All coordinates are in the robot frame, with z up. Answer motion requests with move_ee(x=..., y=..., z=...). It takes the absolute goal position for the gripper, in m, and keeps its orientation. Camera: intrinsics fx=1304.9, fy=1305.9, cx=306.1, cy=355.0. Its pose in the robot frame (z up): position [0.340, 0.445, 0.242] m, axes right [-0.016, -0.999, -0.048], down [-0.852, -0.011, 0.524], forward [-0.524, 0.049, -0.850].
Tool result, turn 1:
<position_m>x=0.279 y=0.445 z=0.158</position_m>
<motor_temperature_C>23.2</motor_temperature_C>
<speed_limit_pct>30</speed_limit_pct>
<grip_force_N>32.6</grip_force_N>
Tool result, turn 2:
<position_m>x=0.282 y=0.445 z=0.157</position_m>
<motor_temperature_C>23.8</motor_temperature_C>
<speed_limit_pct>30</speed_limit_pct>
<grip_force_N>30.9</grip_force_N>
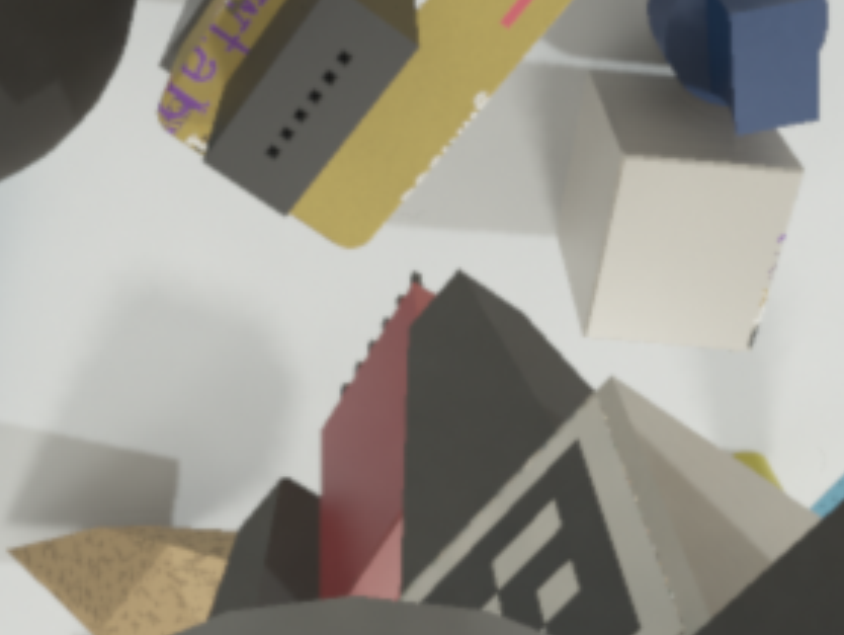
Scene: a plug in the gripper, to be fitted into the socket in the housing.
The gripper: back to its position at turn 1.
move_ee(x=0.279, y=0.445, z=0.158)

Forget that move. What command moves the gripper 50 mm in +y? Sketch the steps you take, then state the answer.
Now at x=0.282 y=0.445 z=0.157
Move by x=0.000 y=0.050 z=0.000
x: 0.282 + 0.000 = 0.282
y: 0.445 + 0.050 = 0.495
z: 0.157 + 0.000 = 0.157
Answer: move_ee(x=0.282, y=0.495, z=0.157)
